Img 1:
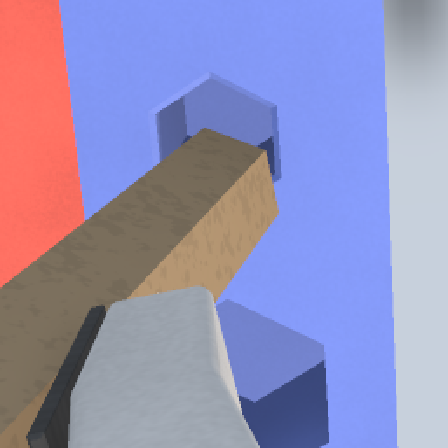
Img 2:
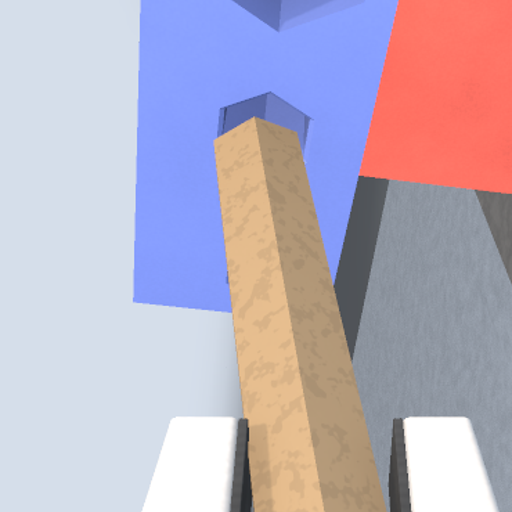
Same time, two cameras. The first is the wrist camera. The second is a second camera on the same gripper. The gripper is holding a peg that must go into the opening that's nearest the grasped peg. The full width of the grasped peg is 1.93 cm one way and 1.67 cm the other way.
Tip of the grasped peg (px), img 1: [219, 190]
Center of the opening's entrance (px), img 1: [215, 145]
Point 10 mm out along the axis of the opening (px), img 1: [209, 159]
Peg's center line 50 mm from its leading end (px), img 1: [100, 313]
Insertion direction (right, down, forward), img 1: [0.00, -0.29, 0.96]
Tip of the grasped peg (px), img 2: [256, 155]
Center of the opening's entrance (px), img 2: [264, 136]
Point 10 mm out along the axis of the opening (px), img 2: [261, 164]
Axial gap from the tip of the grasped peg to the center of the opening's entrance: 12.4 mm
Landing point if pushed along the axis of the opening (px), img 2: [260, 119]
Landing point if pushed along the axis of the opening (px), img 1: [225, 170]
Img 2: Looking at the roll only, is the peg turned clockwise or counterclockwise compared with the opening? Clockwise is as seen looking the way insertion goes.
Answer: Counterclockwise
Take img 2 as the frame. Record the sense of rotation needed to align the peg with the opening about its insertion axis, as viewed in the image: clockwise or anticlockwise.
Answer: clockwise
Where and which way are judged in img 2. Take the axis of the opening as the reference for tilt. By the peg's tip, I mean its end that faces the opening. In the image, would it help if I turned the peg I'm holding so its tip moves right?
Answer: Yes
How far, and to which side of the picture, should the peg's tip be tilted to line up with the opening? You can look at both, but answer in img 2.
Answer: 10° to the right
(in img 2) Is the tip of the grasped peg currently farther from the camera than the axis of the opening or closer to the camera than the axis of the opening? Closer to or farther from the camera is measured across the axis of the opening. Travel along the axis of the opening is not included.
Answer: Closer
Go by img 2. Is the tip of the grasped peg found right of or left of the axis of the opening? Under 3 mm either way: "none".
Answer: none
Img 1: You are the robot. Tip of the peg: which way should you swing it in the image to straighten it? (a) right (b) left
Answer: b
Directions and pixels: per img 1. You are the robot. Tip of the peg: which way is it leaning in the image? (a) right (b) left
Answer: a
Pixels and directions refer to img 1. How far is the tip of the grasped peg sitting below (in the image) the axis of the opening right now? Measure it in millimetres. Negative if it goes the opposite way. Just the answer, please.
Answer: 4.1
